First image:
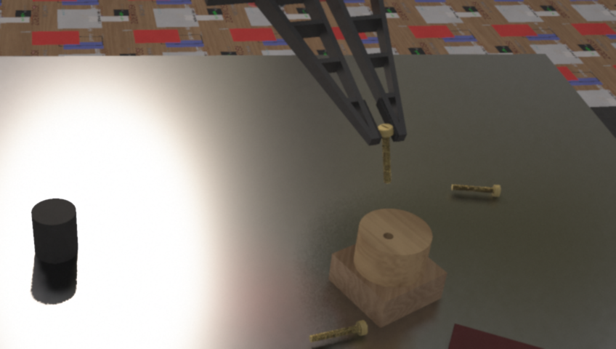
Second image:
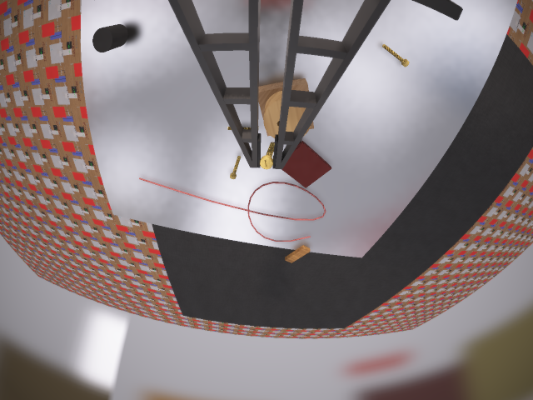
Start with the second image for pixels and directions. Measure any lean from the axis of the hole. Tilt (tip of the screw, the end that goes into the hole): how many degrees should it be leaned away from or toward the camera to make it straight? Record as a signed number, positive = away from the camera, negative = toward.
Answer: -9°
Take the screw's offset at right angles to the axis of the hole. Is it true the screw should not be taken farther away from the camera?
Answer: No
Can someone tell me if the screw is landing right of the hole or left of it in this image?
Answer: It's landing left of it.
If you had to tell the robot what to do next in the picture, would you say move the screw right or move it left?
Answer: I'd say move it right.
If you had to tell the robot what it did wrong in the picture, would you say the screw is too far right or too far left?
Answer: I'd say it's too far left.
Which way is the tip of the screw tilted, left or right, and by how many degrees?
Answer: Right, 6 degrees
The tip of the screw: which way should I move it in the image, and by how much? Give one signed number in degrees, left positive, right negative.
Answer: 6°
